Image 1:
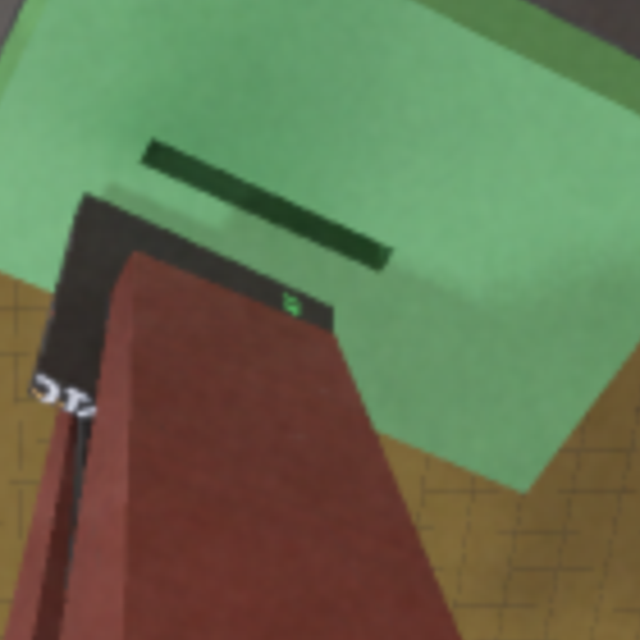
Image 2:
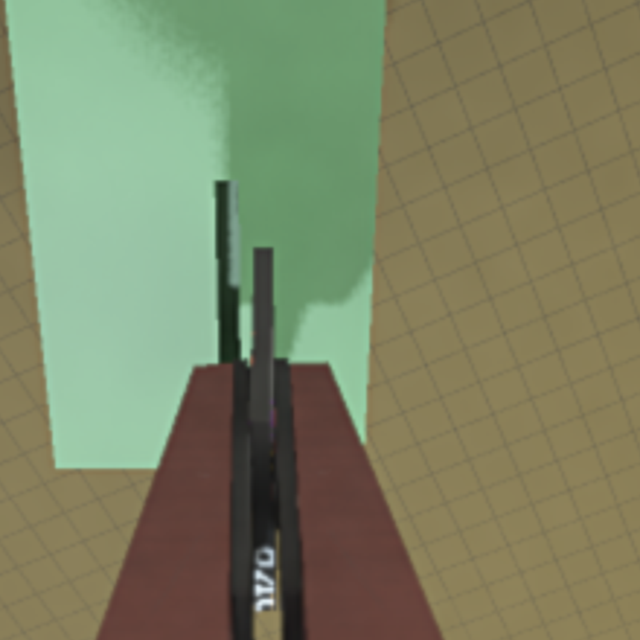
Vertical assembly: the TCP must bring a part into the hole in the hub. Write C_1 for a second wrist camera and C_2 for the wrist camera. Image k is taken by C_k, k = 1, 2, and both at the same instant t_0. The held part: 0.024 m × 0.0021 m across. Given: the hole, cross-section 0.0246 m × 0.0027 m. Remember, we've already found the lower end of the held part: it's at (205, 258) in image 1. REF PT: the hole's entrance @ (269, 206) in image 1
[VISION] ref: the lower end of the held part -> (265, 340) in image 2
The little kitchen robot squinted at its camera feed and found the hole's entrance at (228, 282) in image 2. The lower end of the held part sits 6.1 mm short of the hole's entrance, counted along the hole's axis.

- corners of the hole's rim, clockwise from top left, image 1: (151, 137), (395, 249), (380, 272), (138, 163)
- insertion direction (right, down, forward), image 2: [-0.02, -0.58, 0.81]
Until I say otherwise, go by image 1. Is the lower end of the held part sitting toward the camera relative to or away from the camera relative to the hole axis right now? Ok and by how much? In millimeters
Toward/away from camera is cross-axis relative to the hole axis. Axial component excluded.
away, 1.4 mm
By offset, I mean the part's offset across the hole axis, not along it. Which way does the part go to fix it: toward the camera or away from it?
Toward the camera, 1.4 mm.
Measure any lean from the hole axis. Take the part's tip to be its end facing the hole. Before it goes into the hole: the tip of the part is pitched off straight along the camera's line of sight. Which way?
Away from the lens
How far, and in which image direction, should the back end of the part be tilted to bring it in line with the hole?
3° to the right
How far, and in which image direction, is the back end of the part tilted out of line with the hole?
3° to the left
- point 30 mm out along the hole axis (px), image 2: (225, 417)
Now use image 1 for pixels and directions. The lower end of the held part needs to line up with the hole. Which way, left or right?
right
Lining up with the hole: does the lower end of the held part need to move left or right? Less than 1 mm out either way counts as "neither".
right
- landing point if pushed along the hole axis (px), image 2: (264, 316)
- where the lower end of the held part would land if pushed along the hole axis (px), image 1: (204, 225)
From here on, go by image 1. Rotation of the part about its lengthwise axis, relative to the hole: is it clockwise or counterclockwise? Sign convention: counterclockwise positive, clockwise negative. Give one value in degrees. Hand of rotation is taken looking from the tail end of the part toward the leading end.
+1
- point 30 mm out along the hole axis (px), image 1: (287, 389)
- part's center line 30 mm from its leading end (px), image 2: (263, 509)
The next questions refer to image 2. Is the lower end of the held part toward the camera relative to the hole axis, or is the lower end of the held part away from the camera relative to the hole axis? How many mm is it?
away, 4.3 mm
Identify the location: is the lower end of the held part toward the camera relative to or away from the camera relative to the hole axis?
away
